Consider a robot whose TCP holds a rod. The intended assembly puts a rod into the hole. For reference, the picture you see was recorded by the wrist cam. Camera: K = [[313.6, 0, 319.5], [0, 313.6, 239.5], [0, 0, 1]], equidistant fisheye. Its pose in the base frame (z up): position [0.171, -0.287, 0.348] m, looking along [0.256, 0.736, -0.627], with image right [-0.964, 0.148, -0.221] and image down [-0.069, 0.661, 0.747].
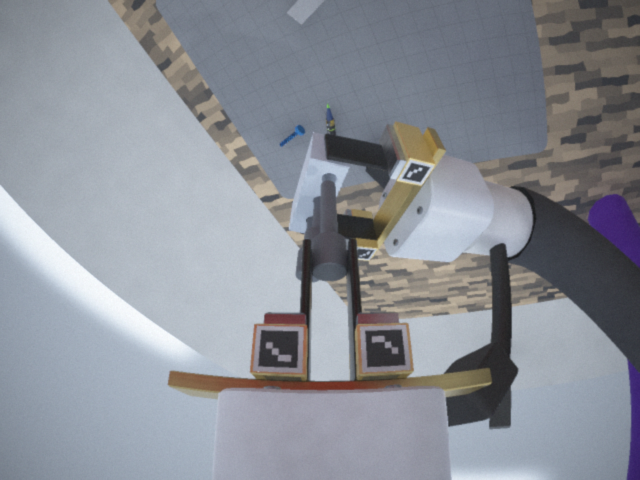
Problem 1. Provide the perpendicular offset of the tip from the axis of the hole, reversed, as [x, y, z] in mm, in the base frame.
[0.6, 4.9, -0.3]
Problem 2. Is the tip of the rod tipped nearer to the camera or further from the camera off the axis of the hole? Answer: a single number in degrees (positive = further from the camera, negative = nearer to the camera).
0
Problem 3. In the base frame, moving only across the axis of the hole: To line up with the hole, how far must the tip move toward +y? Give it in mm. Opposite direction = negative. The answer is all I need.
4.9
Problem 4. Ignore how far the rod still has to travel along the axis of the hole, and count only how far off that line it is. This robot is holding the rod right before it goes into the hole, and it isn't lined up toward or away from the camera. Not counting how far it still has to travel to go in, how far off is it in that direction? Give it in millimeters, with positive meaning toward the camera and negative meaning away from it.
+4.9 mm
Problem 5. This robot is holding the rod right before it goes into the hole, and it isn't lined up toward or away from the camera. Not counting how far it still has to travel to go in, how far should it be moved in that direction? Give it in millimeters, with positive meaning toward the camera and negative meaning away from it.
-4.9 mm
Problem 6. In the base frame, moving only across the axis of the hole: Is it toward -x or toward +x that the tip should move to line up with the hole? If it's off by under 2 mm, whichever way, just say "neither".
neither
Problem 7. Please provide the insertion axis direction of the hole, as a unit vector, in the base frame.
[0.16, -0.09, -0.98]
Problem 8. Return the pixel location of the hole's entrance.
[329, 179]
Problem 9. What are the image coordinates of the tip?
[328, 185]
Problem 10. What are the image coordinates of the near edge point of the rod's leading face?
[328, 180]
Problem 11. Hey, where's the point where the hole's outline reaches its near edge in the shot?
[329, 173]
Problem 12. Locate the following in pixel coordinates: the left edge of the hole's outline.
[321, 178]
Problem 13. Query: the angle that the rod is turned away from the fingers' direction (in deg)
0°
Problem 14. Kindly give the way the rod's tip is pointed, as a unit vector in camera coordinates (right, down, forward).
[0.00, -0.80, 0.59]
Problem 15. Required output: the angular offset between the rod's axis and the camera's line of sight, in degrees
44°
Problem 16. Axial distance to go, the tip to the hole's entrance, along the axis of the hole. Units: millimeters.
10.5 mm
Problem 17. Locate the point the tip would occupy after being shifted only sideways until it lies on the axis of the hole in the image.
[328, 192]
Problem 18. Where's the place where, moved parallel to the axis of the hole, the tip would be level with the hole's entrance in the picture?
[328, 172]
